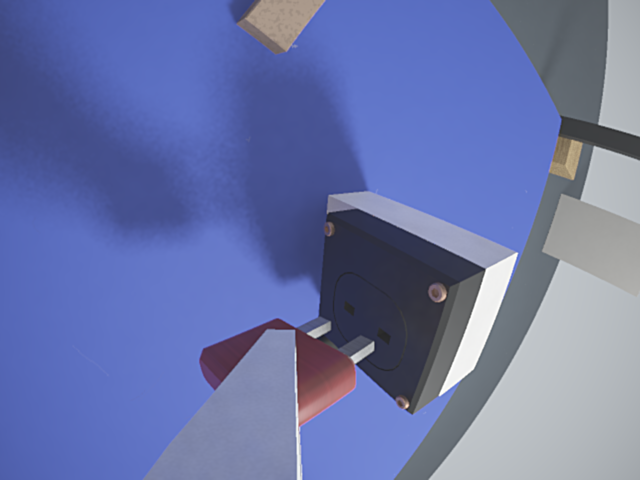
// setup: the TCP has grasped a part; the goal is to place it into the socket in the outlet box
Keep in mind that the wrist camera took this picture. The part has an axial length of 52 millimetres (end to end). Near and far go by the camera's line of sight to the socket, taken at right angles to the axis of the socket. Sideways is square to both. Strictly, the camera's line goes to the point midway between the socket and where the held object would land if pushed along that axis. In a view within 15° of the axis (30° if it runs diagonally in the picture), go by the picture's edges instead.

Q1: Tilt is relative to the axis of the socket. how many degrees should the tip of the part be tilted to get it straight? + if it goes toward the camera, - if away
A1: +7°
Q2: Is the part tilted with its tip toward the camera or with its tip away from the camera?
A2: It's tilted 7° with its tip away from the camera.
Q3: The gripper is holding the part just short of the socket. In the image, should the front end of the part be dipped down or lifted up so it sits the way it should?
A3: down
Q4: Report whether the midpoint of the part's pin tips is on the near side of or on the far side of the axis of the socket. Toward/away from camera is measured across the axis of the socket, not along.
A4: Near side
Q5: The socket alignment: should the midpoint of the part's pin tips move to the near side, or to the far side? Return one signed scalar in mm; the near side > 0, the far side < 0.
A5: -2
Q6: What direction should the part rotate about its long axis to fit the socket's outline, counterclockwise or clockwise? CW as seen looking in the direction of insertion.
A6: Clockwise
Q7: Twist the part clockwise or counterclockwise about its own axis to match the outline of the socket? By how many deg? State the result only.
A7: 10° clockwise
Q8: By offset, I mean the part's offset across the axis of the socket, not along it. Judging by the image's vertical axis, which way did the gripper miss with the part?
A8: Down
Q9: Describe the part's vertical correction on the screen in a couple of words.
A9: Move it up
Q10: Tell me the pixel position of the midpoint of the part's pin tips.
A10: (345, 332)
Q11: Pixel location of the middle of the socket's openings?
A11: (365, 321)
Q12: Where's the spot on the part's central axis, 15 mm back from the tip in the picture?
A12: (317, 348)
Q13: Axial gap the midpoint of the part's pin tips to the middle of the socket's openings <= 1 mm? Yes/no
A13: No
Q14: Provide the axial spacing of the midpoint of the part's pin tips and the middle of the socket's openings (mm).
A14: 12
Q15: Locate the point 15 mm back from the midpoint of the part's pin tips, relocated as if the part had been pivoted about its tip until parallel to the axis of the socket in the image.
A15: (312, 344)
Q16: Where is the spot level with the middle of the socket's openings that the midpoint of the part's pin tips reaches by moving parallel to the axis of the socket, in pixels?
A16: (369, 322)
